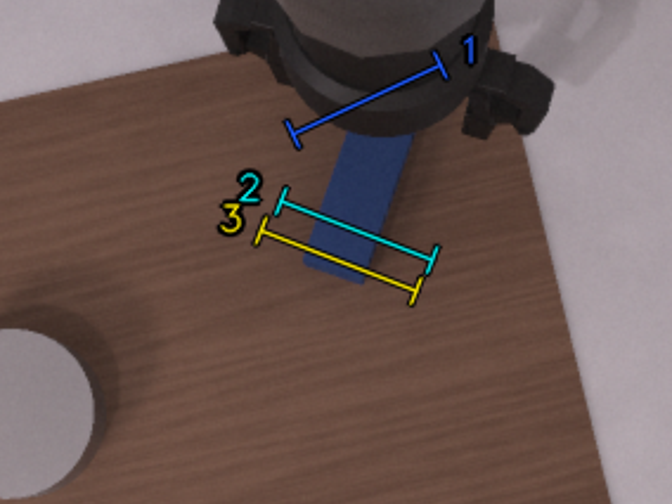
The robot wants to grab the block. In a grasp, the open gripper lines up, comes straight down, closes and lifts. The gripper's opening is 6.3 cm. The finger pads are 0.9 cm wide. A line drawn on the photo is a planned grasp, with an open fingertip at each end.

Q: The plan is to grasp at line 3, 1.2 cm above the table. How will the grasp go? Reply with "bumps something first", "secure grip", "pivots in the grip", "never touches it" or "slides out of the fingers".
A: secure grip
